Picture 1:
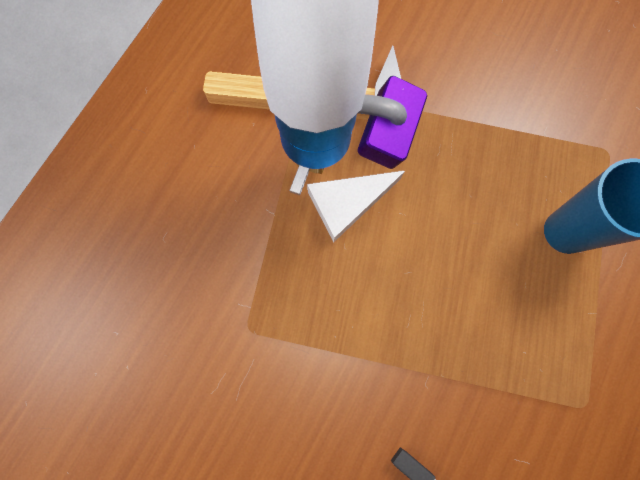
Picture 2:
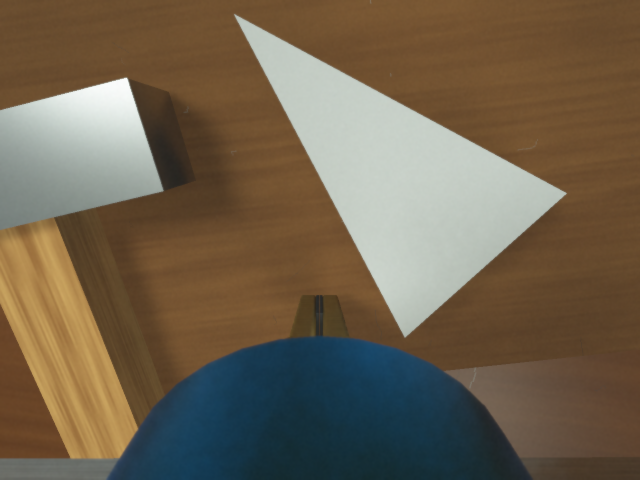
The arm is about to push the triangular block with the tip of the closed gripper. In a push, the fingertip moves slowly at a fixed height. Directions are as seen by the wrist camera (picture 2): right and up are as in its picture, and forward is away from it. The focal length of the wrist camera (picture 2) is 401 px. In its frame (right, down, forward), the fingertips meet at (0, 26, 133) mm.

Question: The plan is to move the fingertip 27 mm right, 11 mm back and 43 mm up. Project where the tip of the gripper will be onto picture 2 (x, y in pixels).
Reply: (406, 185)

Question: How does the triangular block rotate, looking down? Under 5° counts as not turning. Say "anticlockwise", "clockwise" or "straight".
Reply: anticlockwise
